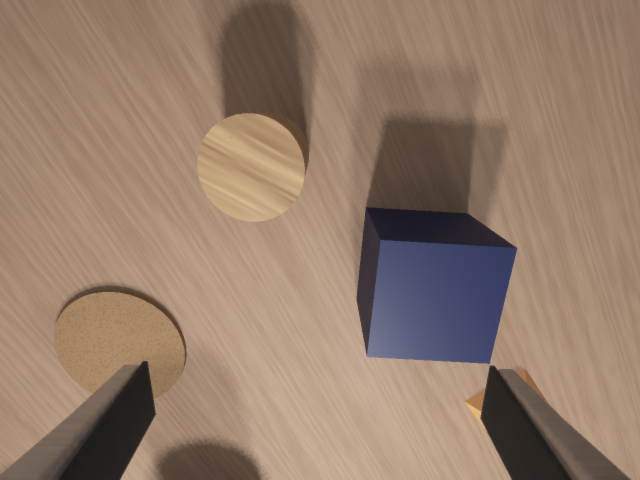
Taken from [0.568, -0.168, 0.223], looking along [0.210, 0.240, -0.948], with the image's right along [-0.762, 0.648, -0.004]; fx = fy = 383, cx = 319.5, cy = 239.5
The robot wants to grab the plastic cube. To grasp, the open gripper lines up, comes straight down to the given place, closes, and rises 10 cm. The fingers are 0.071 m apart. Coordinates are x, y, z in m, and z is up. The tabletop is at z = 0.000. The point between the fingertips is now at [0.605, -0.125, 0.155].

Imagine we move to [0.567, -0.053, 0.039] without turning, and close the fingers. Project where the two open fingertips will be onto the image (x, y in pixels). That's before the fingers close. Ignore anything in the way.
[397, 283] and [532, 285]

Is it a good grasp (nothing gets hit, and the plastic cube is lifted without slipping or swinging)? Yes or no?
No

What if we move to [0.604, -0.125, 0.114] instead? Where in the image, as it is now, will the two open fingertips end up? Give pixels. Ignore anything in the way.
[210, 295] and [436, 298]

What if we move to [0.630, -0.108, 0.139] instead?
[163, 434] and [420, 437]

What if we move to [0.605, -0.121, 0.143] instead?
[185, 365] and [474, 369]

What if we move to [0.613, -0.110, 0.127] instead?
[211, 369] and [451, 372]

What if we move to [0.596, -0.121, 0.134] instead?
[221, 323] and [492, 326]

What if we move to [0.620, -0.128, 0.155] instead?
[99, 414] and [422, 418]
